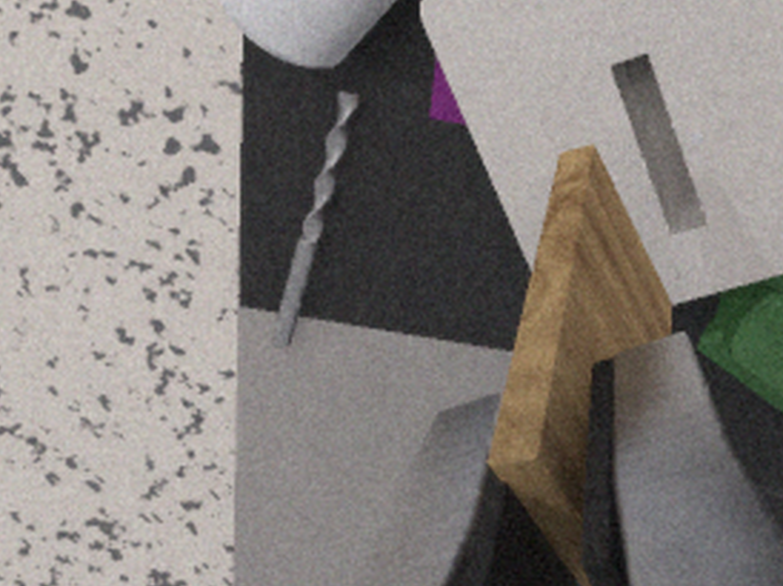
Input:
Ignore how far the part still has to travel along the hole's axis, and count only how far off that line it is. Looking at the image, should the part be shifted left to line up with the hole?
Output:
No
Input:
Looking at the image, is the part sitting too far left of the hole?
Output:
Yes
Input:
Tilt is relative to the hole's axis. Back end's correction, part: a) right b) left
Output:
a
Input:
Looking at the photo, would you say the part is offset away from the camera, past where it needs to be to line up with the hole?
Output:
Yes
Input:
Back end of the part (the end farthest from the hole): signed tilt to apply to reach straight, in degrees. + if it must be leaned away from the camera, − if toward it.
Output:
-14.8°
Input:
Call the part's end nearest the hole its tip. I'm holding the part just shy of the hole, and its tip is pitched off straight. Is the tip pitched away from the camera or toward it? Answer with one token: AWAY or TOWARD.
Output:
TOWARD
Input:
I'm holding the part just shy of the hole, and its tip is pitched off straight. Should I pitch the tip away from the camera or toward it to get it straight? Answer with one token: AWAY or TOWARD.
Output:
AWAY
